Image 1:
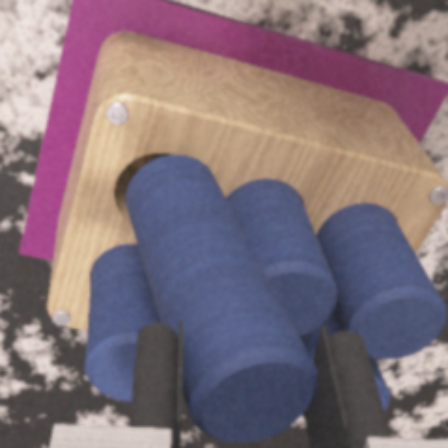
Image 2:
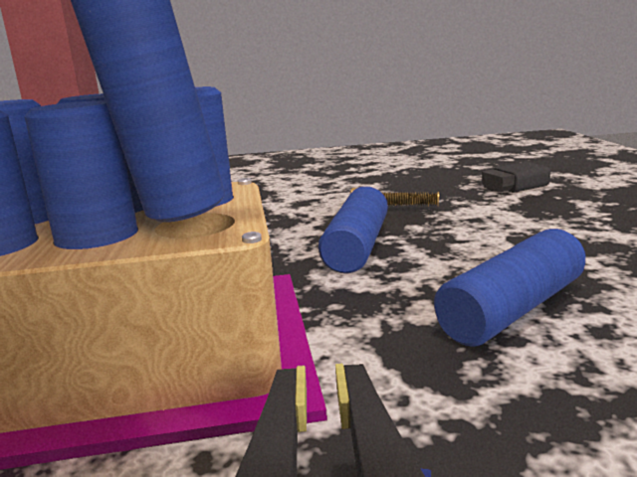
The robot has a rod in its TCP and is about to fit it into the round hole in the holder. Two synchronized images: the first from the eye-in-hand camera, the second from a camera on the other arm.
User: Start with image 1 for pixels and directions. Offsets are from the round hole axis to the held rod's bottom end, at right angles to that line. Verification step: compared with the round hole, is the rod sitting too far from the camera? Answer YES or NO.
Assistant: NO
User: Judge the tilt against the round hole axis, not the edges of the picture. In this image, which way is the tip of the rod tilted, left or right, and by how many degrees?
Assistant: Left, 9 degrees
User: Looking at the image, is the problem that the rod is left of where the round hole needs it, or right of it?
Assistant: It's right of it.
